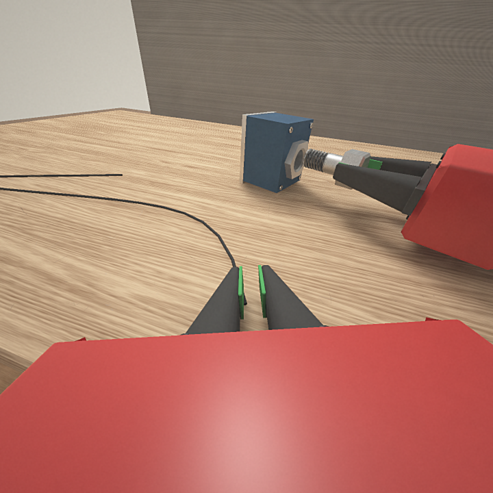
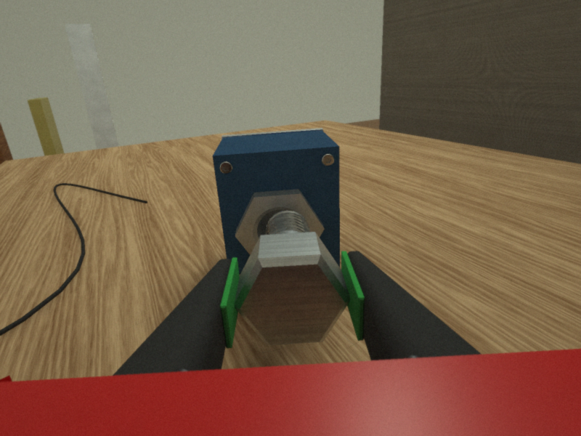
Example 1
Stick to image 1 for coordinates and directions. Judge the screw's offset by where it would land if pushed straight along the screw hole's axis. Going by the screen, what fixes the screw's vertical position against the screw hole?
Bring it lower
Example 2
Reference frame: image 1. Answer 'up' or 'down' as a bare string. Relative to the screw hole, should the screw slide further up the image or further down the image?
down
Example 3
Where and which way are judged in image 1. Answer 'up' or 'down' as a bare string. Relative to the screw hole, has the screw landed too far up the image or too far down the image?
up
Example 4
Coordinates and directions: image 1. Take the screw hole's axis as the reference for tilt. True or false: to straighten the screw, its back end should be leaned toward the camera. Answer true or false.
false
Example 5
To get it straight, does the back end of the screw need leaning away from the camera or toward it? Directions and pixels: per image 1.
Away from the camera
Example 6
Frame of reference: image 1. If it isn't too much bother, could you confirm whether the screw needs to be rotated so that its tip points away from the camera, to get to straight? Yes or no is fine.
No
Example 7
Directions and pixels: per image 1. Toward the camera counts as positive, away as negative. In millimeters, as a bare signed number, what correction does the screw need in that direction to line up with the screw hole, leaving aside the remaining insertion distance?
2.2
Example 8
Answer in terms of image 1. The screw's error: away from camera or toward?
Away from the camera.
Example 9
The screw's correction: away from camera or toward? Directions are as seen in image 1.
Toward the camera.
